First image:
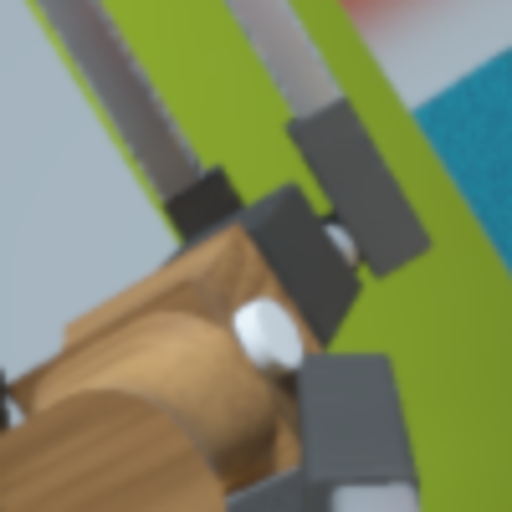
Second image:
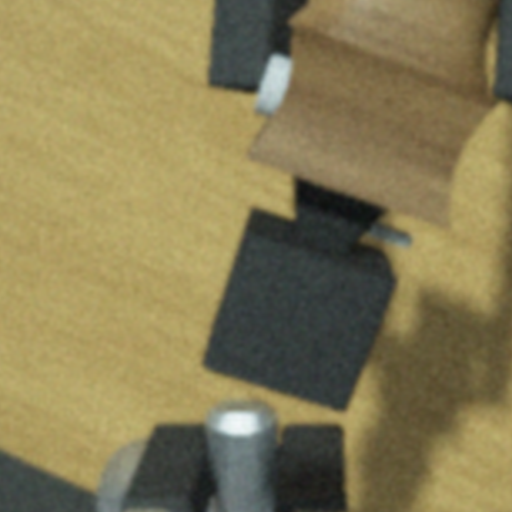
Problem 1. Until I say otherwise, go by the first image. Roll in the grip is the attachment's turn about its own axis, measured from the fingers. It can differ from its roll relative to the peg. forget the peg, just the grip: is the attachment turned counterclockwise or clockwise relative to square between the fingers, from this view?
counterclockwise
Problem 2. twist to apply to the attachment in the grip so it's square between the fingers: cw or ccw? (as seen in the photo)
cw
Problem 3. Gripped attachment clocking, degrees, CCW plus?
+33.0°
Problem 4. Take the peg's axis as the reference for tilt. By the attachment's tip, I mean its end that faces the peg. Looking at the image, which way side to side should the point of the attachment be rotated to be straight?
Left
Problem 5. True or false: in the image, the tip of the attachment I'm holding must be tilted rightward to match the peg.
False
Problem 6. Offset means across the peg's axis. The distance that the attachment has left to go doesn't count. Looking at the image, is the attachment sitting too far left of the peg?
Yes
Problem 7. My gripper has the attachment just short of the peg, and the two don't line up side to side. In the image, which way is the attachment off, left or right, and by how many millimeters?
Left, 6.9 mm
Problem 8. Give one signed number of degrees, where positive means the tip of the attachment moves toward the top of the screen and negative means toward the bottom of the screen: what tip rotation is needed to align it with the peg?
-17.8
